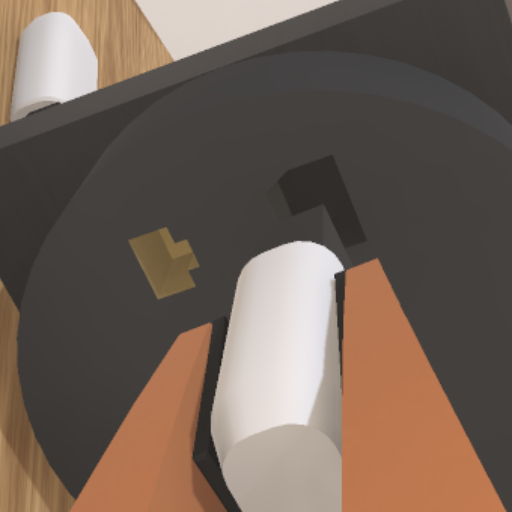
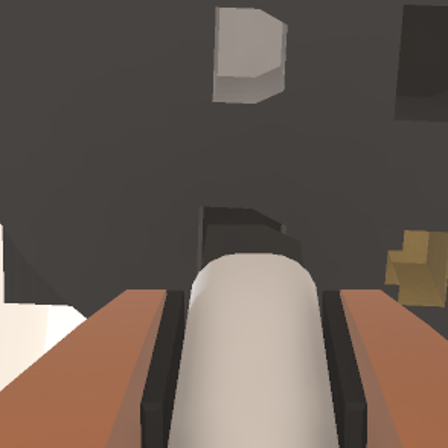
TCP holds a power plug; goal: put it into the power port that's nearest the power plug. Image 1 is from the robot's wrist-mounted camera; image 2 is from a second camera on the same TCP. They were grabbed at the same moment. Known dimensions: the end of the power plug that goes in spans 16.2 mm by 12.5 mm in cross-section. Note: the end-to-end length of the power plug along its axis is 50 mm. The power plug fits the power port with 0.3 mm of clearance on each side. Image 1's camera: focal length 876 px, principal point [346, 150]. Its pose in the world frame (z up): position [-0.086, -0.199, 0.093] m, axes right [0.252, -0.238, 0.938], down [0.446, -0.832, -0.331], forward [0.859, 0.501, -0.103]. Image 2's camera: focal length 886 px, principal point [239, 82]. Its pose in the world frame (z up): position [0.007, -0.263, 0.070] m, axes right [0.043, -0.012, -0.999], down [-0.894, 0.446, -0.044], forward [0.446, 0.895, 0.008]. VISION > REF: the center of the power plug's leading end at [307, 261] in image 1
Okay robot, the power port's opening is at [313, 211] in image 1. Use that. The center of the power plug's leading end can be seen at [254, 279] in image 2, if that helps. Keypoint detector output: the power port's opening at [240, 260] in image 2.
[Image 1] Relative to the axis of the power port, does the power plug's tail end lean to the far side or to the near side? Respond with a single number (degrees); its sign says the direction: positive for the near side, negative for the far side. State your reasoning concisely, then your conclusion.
If it were straight, the power plug would be seen about 28° from end-on
It's seen about 28° from end-on
Its tail end leans 28 - 28 = 0°
Final answer: 0

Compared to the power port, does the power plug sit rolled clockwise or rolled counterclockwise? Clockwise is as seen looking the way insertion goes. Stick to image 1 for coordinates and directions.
counterclockwise

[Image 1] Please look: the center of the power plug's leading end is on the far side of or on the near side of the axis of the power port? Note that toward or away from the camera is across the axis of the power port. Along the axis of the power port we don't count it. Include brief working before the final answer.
Image 1: tip at [307, 261], power port at [313, 211]
Image 2: tip at [254, 279], power port at [240, 260]
Let g be the gap along the axis, d the offset away from image 1's camera, and s the offset to the right in image 1
s ≈ -0.7 mm
In image 1 it looks 7.8 mm out along the axis: 0.41 g + 0.91 d = 7.8
In image 2 it looks 2.4 mm out along the axis: 0.42 g - 0.83 d - 0.36 s = 2.4
Solving: g = 11.7 mm, d = 3.3 mm
Final answer: far side
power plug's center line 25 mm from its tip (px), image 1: [303, 352]
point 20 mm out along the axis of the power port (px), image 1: [311, 268]
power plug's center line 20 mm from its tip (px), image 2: [253, 358]
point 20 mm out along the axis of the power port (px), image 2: [238, 328]
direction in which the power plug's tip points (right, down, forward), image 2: [0.02, -0.24, 0.97]
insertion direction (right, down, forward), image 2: [0.02, -0.24, 0.97]
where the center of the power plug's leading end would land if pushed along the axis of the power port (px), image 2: [254, 243]
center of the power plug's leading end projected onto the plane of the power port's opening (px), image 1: [308, 229]
